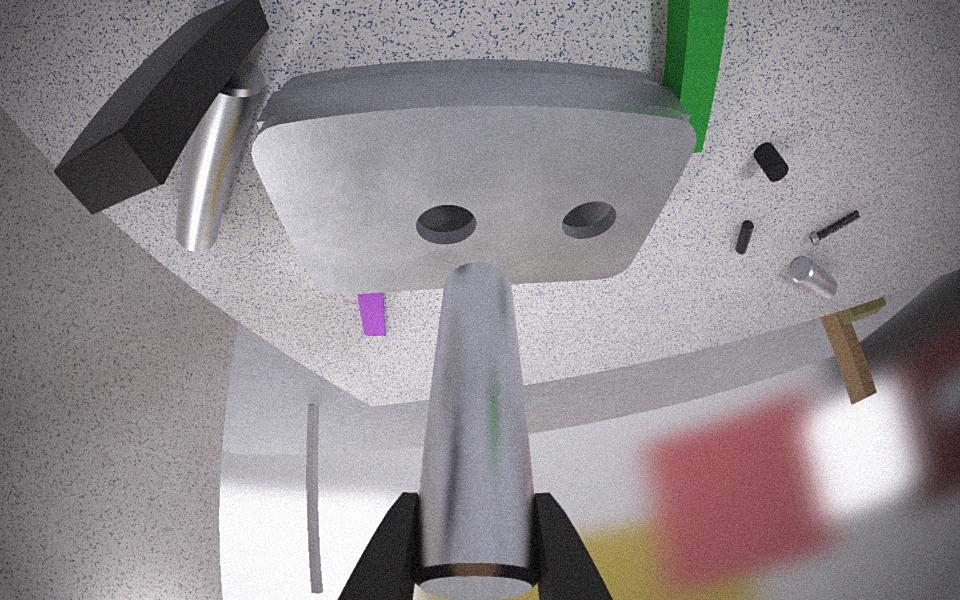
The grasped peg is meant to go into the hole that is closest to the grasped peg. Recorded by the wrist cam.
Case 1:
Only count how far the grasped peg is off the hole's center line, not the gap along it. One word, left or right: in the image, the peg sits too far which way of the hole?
right

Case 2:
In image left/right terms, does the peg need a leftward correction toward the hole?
Yes

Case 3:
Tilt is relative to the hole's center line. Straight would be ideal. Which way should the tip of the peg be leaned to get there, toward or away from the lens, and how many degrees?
Toward the lens, 26°

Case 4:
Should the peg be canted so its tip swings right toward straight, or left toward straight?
Left
